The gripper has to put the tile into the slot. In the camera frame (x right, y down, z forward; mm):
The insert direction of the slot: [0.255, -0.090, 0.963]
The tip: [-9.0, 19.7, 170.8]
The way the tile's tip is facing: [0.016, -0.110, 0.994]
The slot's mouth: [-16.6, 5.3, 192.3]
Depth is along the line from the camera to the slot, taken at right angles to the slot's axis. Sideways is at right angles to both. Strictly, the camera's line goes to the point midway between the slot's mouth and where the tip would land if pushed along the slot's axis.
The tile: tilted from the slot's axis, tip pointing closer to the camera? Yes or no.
no

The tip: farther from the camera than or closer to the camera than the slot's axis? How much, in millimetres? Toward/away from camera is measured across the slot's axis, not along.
closer, 6.2 mm

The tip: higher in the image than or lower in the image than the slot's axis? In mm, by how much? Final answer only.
lower, 16.9 mm

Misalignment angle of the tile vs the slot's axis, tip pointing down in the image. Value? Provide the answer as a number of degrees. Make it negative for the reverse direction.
-7
